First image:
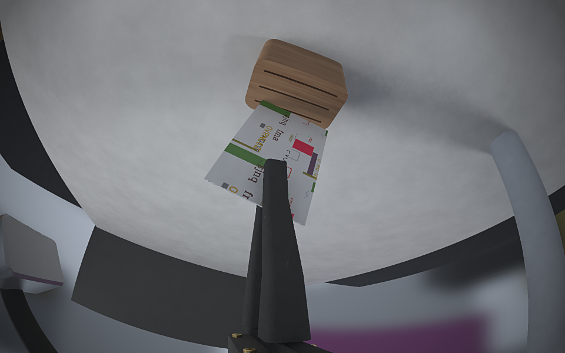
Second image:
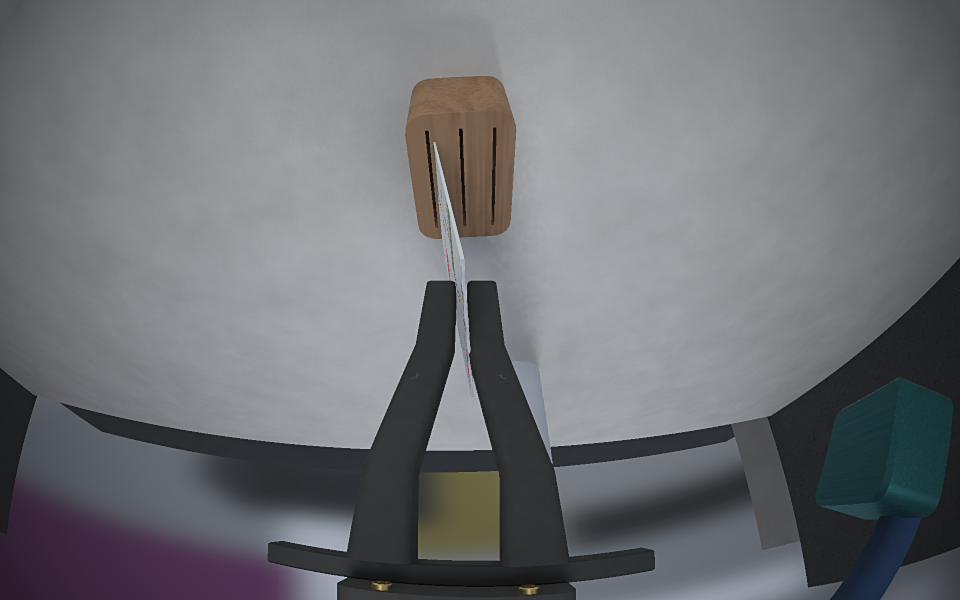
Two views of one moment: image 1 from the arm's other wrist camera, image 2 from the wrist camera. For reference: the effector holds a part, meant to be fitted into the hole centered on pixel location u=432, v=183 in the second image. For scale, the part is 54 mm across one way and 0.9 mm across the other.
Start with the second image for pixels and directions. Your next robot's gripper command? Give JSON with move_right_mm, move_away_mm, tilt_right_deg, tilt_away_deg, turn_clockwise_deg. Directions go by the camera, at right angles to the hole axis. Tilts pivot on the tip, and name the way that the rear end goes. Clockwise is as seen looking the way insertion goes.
{"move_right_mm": -3.3, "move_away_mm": -4.5, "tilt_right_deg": -5, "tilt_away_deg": 13, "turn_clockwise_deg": 0}
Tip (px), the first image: (295,115)
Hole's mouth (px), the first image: (288,111)
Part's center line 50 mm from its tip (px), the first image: (275,156)
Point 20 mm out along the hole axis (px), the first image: (286,128)
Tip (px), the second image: (439,199)
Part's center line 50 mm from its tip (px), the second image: (452,263)
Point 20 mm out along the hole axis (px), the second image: (431,212)
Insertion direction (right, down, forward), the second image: [-0.07, -0.80, 0.60]
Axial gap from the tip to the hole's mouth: 5.8 mm
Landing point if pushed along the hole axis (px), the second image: (439,191)
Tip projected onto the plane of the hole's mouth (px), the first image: (295,110)
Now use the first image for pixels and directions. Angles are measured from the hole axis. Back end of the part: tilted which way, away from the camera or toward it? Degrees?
Toward the camera, 9°
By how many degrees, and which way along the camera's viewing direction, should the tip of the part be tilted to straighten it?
9° toward the camera
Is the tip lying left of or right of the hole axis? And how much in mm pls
Right, 5.3 mm
